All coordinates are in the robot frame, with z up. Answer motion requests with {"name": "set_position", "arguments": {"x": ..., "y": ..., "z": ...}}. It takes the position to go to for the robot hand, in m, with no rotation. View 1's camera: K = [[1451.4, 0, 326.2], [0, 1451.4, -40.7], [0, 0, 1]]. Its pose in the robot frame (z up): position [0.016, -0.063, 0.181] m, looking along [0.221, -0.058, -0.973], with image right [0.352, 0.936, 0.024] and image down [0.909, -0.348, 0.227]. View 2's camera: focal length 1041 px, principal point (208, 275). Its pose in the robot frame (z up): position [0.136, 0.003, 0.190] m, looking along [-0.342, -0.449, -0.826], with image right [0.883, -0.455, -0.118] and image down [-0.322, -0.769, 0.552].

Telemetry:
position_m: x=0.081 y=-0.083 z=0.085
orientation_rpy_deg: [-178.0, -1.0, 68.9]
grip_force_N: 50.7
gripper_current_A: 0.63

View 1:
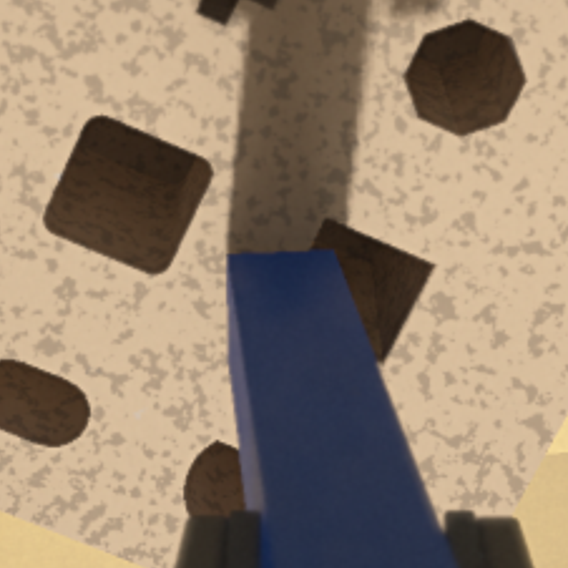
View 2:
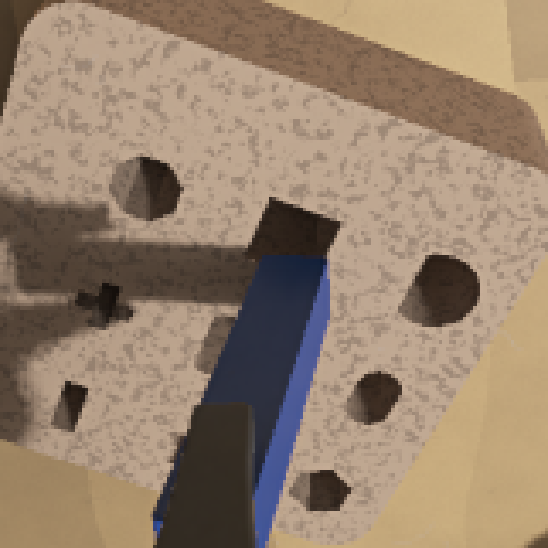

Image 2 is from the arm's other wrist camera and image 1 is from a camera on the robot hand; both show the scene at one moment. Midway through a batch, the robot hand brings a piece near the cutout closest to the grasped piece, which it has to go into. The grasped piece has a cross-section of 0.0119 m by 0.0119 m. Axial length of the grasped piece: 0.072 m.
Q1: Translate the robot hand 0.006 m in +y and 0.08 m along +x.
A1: {"name": "set_position", "arguments": {"x": 0.161, "y": -0.077, "z": 0.085}}
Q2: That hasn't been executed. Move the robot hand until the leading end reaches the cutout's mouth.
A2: {"name": "set_position", "arguments": {"x": 0.084, "y": -0.075, "z": 0.084}}
